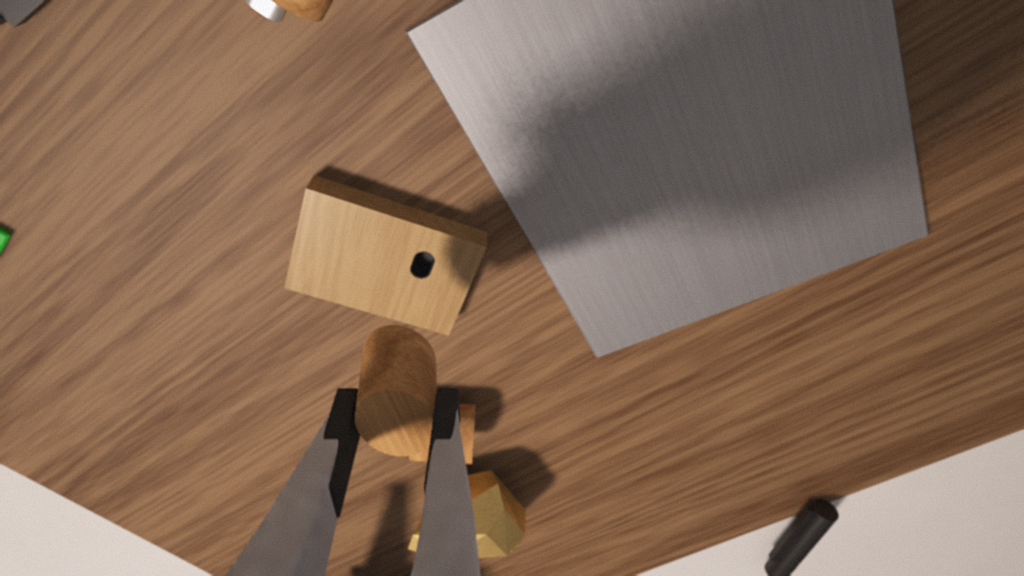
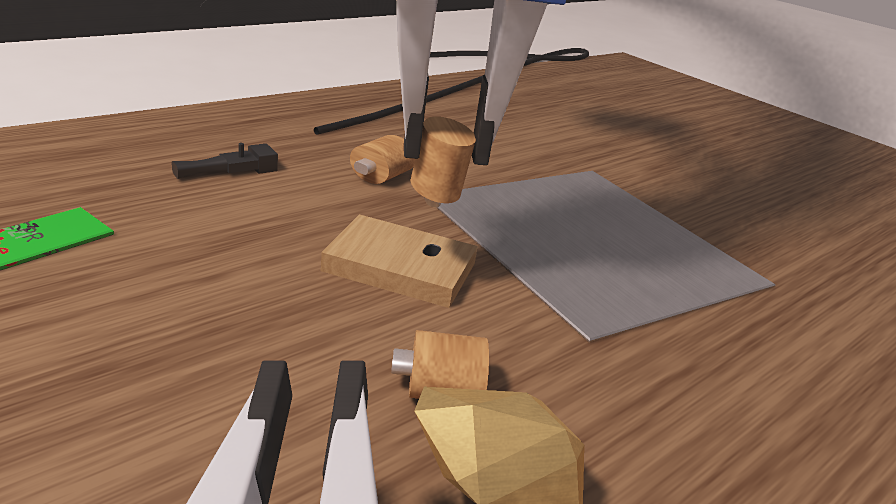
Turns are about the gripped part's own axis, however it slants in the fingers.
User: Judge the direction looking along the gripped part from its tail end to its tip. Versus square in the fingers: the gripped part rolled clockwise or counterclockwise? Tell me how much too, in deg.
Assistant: 12° counterclockwise
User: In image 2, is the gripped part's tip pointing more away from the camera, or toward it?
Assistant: away
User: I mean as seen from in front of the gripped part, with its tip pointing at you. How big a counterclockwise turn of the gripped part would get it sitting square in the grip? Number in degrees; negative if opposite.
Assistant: 12
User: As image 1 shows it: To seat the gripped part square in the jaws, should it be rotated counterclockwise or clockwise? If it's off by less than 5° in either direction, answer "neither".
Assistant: clockwise
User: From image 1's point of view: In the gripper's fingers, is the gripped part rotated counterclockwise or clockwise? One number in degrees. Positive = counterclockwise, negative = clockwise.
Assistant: 12
